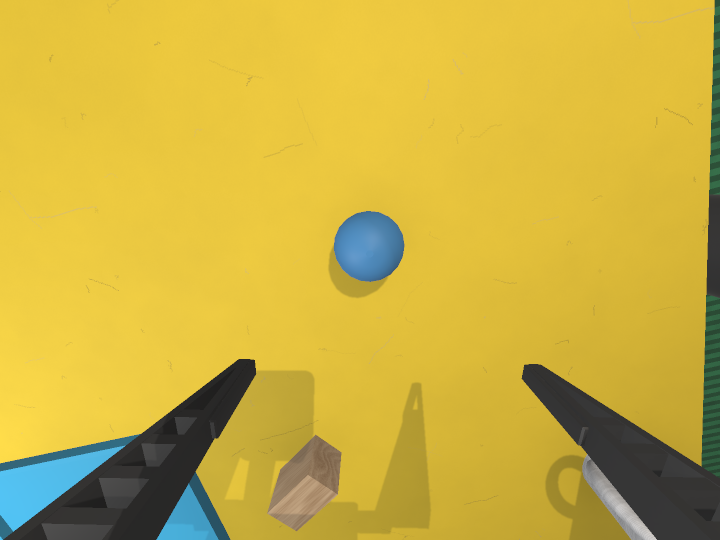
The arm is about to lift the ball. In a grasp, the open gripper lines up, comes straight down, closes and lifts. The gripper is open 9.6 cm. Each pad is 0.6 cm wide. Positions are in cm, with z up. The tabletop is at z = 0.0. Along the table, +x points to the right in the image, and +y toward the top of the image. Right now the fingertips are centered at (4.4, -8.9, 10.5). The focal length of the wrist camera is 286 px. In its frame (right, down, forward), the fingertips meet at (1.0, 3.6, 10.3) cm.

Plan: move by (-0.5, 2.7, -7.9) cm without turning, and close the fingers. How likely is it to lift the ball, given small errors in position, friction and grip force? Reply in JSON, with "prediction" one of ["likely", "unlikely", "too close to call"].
{"prediction": "likely"}

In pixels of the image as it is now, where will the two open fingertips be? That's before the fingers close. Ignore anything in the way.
(290, 250) and (449, 252)

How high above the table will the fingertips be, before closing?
2.6 cm
